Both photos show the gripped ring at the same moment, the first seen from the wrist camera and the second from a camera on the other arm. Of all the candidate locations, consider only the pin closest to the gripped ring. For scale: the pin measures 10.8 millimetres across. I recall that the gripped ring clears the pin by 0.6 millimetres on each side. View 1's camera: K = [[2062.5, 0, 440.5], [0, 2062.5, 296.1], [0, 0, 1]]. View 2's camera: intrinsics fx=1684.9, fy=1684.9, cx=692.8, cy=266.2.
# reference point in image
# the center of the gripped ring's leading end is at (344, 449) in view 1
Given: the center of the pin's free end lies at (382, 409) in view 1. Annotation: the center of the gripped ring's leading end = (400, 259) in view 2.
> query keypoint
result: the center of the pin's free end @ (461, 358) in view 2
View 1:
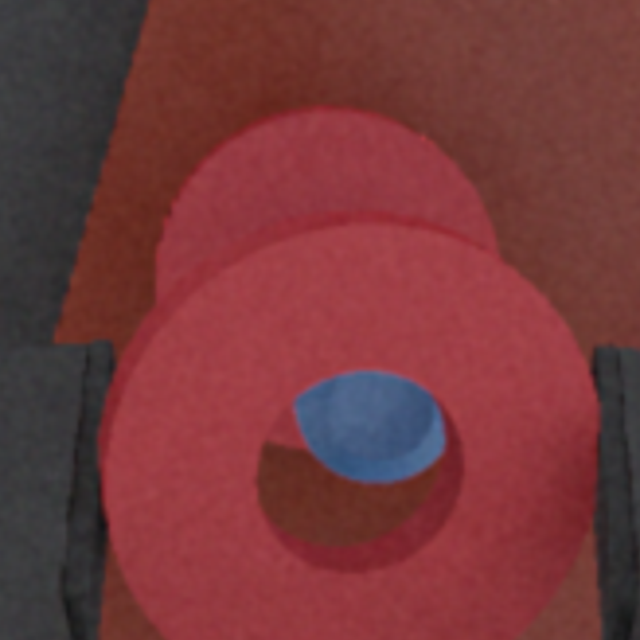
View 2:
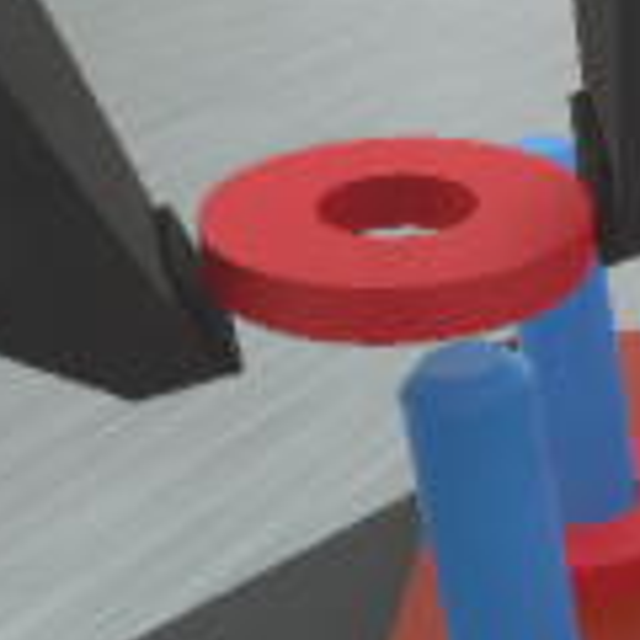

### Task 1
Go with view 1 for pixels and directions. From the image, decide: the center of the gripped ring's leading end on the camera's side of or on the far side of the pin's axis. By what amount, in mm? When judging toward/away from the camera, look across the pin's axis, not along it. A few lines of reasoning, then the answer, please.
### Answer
View 1: leading end at (344, 449), pin at (382, 409)
View 2: leading end at (400, 259), pin at (461, 358)
Let g be the gap along the axis, d the offset away from view 1's camera, and s the offset to the right in view 1
s ≈ -3.0 mm
In view 1 it looks 1.3 mm out along the axis: 0.27 g + 0.96 d + 0.04 s = 1.3
In view 2 it looks 8.2 mm out along the axis: 0.9 g - 0.4 d + 0.17 s = 8.2
Solving: g = 9.2 mm, d = -1.1 mm
Answer: camera's side, 1.1 mm
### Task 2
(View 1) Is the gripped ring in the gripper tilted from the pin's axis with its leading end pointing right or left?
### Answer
left
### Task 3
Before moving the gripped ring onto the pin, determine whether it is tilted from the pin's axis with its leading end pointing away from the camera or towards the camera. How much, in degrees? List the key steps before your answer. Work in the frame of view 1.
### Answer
If it were straight, the gripped ring would be seen about 16° from end-on
It's seen about 22° from end-on
Its back end leans 22 - 16 = 6° away from the camera, so its leading end points towards the camera
Answer: towards, 6 degrees
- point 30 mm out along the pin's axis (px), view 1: (445, 559)
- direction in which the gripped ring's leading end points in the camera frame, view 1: [-0.25, -0.23, 0.94]
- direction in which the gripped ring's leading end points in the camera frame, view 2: [-0.03, 0.91, 0.42]
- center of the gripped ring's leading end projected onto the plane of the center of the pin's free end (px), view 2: (421, 367)
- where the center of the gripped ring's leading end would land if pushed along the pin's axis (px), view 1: (332, 410)
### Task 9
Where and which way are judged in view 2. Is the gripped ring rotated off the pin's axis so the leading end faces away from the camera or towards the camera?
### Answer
away
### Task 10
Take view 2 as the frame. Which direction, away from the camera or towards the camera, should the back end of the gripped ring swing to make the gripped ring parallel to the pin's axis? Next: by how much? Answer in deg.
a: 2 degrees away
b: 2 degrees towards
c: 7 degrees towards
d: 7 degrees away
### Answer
a
